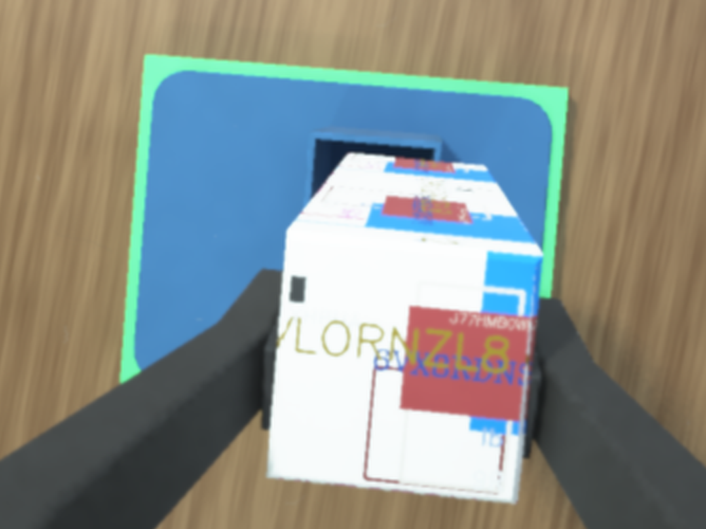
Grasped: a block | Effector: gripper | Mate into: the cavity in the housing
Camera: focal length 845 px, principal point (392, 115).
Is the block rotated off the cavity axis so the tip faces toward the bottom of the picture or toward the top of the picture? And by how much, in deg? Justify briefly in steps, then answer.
Tip at (410, 226)
50 mm back along its center line: (407, 288)
If it were straight, that would be at (405, 274)
The difference has a component of 14.1 px toward the bottom of the picture
At about 6.52 px/mm, that's 14.1 / 6.52 = 2.2 mm
Its tail end leans asin(2.2 / 50) = 3° that way, so its tip points toward the top of the picture
Answer: up, 3°

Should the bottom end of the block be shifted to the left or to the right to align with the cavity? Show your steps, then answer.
Tip at (410, 226), cavity at (370, 203)
Gap along the axis ≈ 30.7 mm
Pushed straight in, it lands at (412, 208)
Its miss has a component of 42.1 px to the right
Scale that way ≈ 4.02 px/mm
Offset = 42.1 / 4.02 = 10.5 mm
Answer: left

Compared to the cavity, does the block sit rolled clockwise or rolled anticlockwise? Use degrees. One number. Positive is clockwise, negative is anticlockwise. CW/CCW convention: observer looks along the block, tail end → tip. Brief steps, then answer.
Across its tip, its midline runs from (347, 220) to (473, 232)
Matched to the cavity, that would run from (347, 220) to (473, 231)
So it's rolled about 1° clockwise
Answer: 1

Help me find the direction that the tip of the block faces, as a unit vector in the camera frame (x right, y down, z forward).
[0.03, -0.06, 1.00]

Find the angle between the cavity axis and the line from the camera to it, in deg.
8°
